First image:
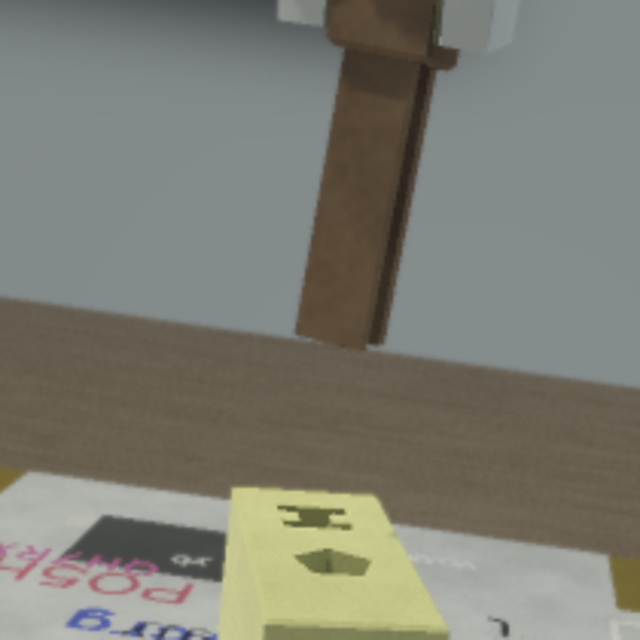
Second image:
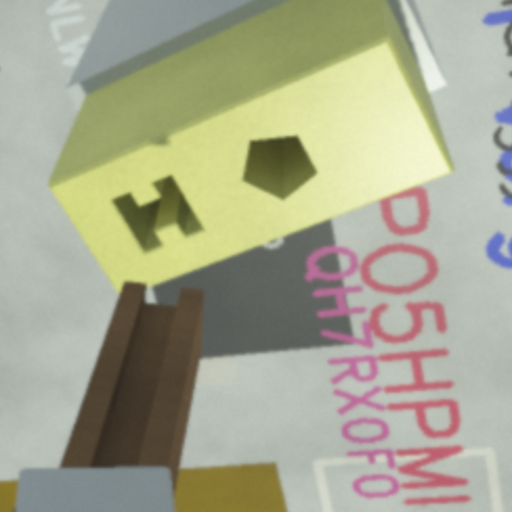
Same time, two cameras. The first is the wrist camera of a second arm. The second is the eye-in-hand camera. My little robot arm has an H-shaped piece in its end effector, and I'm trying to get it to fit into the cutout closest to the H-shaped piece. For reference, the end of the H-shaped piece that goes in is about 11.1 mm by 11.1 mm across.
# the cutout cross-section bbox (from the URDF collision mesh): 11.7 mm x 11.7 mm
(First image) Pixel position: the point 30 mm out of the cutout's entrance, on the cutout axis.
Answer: (335, 340)

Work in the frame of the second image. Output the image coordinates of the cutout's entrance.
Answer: (157, 215)

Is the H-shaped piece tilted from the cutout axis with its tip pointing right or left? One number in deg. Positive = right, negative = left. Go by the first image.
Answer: -3.8

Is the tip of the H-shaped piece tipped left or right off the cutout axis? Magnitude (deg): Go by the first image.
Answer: Left, 3.8°

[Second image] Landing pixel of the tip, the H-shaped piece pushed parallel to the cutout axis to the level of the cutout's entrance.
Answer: (182, 205)

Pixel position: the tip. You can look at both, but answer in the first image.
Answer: (339, 340)

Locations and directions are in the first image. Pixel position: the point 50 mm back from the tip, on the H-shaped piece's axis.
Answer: (399, 14)

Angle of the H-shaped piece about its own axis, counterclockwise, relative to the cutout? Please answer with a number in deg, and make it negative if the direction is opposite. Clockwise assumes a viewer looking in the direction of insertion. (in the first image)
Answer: -29.9

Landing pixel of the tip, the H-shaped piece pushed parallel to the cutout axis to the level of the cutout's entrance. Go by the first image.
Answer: (318, 525)

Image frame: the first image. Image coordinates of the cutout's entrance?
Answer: (315, 516)

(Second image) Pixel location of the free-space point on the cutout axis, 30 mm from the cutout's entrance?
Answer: (133, 324)

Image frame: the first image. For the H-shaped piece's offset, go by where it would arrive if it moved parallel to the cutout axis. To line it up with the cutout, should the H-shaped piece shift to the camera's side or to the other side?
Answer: the other side

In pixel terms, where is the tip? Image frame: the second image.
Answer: (162, 318)

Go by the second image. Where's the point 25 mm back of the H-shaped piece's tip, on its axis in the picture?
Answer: (131, 438)

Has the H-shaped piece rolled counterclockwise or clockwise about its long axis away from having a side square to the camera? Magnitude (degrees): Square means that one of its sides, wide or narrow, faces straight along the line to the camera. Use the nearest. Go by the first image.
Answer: Clockwise, 19.9°

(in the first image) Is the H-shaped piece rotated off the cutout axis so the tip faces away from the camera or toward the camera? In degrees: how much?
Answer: Toward, 1.1°

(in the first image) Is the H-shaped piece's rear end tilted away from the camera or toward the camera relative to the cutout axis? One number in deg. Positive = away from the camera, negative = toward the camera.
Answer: +1.1
